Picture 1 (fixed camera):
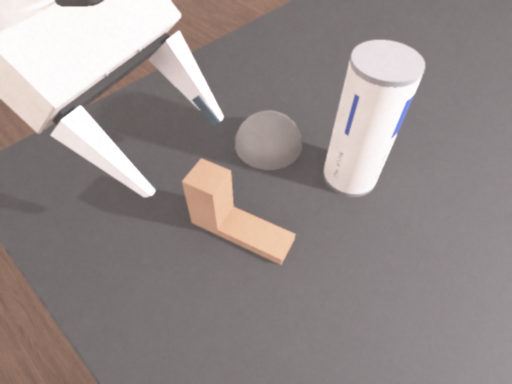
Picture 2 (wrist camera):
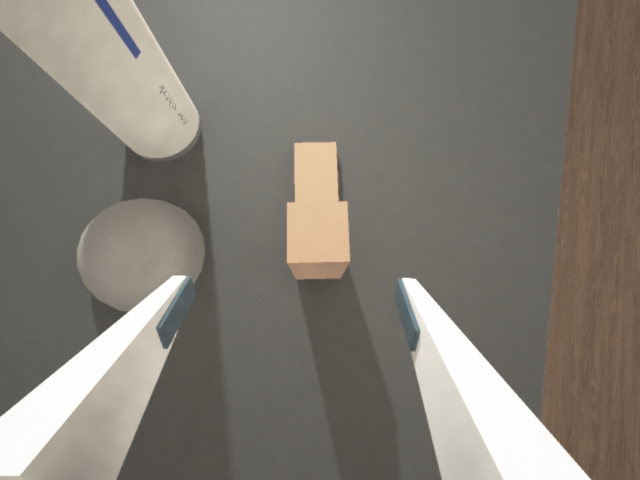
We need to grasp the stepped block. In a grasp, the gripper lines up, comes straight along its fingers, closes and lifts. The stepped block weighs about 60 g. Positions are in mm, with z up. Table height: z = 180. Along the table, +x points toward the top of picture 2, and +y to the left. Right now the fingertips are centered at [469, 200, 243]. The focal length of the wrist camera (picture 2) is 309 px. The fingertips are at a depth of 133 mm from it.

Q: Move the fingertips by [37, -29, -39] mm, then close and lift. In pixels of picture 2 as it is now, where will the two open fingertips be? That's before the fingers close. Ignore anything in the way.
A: [276, 228] and [425, 229]

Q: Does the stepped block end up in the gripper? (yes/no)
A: yes

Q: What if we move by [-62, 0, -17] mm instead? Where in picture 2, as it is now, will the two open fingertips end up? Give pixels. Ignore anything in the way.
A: [194, 432] and [394, 434]

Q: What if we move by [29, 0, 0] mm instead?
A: [200, 221] and [391, 223]
